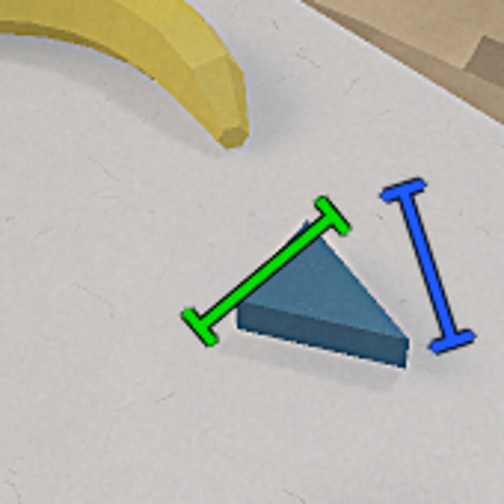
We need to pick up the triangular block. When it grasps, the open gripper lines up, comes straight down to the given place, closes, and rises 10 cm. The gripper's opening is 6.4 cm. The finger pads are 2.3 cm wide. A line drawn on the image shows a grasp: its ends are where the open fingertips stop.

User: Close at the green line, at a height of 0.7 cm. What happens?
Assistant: It's held firmly, and lifts cleanly.
